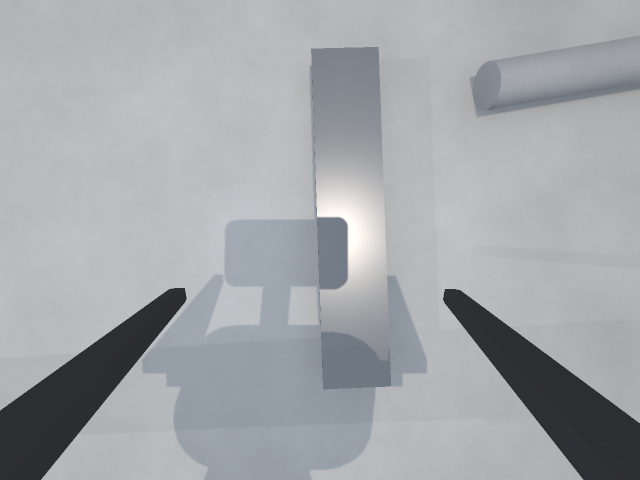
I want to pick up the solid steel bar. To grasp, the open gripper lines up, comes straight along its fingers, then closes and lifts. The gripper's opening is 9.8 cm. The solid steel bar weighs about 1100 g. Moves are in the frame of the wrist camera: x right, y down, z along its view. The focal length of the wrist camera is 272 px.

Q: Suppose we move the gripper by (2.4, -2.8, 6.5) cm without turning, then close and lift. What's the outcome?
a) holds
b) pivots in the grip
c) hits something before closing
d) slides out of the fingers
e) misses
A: a

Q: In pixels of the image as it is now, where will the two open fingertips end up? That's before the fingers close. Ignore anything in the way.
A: (277, 226) and (434, 227)

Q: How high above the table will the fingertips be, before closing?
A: 0.7 cm
